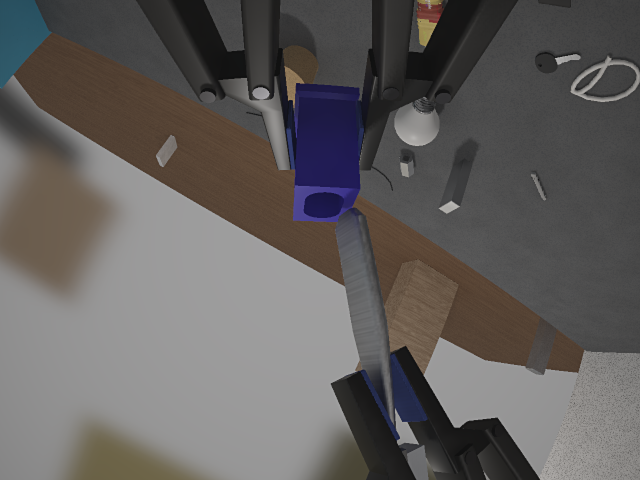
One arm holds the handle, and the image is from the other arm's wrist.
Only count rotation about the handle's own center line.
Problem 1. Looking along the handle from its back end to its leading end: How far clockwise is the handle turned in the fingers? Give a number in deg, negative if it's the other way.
+10
